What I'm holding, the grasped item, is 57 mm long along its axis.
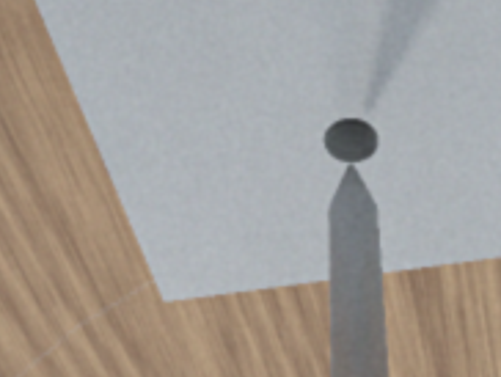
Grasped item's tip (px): (351, 166)
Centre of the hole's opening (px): (351, 140)
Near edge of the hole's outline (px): (352, 118)
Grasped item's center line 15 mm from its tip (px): (355, 261)
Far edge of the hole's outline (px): (350, 162)
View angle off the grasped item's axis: 37°
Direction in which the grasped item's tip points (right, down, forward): [-0.03, -0.65, 0.76]
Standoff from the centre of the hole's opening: 3 mm
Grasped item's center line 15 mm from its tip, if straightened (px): (348, 260)
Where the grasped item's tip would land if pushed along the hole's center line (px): (351, 150)
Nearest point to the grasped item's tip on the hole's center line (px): (350, 156)
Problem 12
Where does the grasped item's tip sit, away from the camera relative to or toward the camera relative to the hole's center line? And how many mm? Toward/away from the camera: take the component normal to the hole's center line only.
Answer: 1 mm away
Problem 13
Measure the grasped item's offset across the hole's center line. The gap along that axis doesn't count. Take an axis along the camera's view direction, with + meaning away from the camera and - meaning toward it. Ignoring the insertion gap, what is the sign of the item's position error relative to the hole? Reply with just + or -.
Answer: +
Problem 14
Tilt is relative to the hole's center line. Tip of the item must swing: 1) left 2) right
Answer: 2
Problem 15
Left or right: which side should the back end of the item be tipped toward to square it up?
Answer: Left
